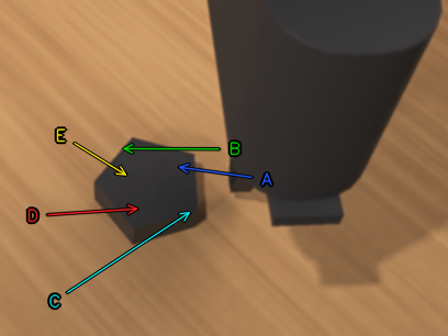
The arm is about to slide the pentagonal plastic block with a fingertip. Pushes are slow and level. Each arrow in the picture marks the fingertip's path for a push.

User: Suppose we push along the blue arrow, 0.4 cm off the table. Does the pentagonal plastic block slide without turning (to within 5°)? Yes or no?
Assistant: No
